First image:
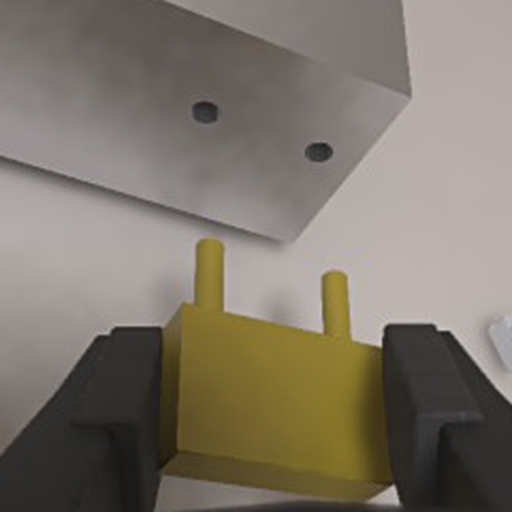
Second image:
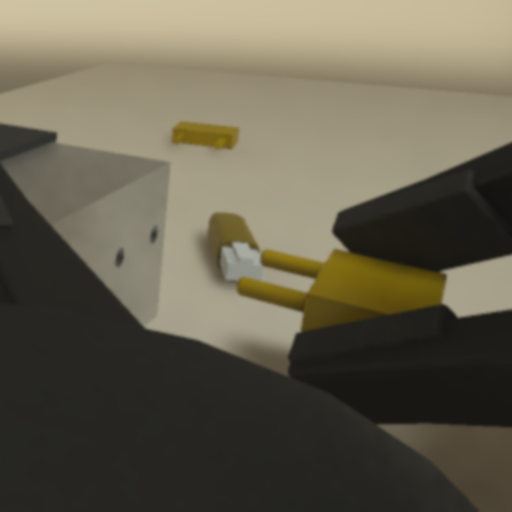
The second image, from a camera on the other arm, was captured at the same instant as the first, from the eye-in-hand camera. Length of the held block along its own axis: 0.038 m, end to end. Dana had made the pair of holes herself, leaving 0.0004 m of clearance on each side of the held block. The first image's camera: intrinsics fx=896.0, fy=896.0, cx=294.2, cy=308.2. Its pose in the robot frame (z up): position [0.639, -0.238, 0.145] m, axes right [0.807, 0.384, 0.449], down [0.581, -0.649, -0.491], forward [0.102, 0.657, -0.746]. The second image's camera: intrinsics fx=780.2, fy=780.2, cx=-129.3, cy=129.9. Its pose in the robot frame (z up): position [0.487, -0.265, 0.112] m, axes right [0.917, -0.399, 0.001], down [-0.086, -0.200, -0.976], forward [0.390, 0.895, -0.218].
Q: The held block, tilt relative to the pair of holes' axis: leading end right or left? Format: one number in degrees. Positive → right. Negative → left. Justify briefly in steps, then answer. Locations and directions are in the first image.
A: Leading end at [273, 260]
30 mm back along its center line: [276, 427]
If it were straight, that would be at [271, 423]
The difference has a component of 5.2 px right
At about 6.73 px/mm, that's 5.2 / 6.73 = 0.8 mm
Its back end leans asin(0.8 / 30) = 2° that way, so its leading end points left
So: -2
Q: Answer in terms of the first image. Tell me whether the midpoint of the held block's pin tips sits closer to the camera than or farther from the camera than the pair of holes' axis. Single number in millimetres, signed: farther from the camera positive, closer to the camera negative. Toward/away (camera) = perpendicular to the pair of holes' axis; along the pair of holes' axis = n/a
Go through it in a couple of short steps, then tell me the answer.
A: The first image: leading end at [273, 260], pair of holes at [263, 133]
The second image: leading end at [250, 270], pair of holes at [137, 245]
Let g be the gap along the axis, d the offset away from the first image's camera, and s the offset to the right in the first image
s ≈ 2.2 mm
In the first image it looks 20.7 mm out along the axis: 0.71 g + 0.7 d - 0.01 s = 20.7
In the second image it looks -0.7 mm across the axis (down is positive): 0.7 d - 0.72 s = -0.7
Solving: g = 27.9 mm, d = 1.3 mm
So: +1.3
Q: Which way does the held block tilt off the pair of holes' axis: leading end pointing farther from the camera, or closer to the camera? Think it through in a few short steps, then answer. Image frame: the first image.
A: If it were straight, the held block would be seen about 54° from end-on
It's seen about 56° from end-on
Its back end leans 56 - 54 = 2° farther from the camera, so its leading end points closer to the camera
So: Closer
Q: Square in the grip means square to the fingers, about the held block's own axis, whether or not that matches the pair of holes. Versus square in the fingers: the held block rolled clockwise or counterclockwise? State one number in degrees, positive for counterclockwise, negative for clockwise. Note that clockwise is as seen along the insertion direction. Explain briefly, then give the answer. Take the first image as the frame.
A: Across its leading end, its midline runs from [197, 240] to [345, 278]
Square in the fingers, that would run from [191, 260] to [355, 259]
So it's rolled about 26° clockwise
So: -26
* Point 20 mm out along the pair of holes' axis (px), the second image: [214, 264]
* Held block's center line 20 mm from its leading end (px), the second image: [342, 293]
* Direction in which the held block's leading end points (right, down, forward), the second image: [-0.78, -0.16, 0.60]
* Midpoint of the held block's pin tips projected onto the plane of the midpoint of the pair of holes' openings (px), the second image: [141, 243]
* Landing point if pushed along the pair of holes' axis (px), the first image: [275, 137]
